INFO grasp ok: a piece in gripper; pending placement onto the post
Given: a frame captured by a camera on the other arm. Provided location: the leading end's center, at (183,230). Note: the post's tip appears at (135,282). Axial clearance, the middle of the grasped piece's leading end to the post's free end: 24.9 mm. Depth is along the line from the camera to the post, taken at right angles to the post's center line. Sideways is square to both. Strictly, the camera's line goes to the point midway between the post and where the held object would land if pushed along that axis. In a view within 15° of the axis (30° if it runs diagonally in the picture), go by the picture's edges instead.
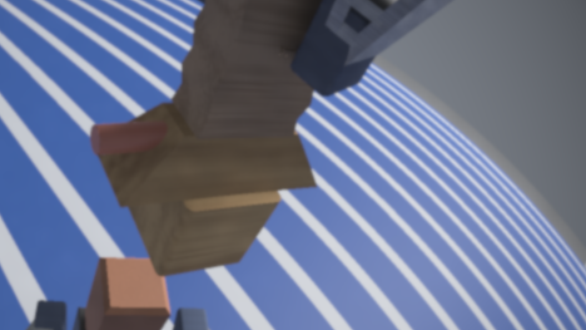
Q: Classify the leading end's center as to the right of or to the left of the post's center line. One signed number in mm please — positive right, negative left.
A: 5.8
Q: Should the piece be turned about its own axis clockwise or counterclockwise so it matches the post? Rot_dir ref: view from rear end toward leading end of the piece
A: clockwise
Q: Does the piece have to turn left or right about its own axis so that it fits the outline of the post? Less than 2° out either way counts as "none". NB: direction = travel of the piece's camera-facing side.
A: left
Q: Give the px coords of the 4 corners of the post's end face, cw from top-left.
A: (106,258), (158,260), (166,307), (110,306)
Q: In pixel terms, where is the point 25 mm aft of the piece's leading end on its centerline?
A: (217,155)
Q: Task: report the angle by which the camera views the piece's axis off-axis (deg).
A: 43.3°
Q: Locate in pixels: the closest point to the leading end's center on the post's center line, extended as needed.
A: (158,228)
